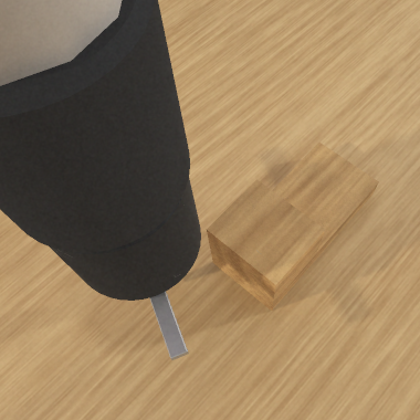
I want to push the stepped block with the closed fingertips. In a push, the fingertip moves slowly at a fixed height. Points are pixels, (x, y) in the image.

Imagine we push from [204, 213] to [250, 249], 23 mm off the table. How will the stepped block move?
It slides, and turns counterclockwise by about 20° (seen from above).

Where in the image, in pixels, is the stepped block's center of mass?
[283, 230]

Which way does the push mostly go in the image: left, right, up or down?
right
